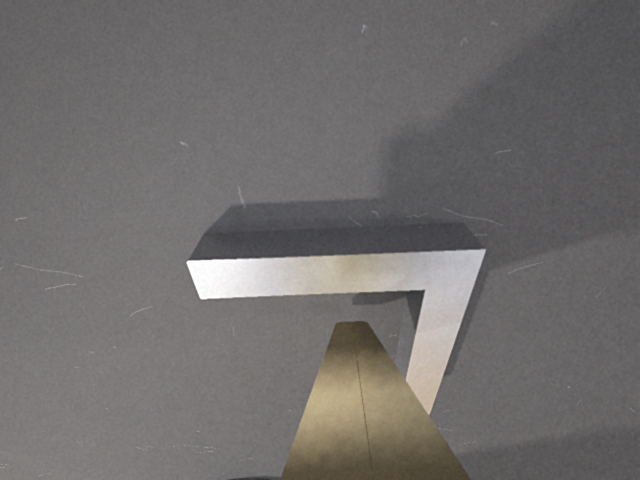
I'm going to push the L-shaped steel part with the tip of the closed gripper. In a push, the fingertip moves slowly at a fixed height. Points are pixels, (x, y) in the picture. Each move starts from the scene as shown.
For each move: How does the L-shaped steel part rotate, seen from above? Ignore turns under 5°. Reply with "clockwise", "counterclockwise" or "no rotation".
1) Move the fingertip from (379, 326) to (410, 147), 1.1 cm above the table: no rotation
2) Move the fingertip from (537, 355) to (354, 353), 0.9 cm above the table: clockwise
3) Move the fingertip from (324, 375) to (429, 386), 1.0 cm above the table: counterclockwise
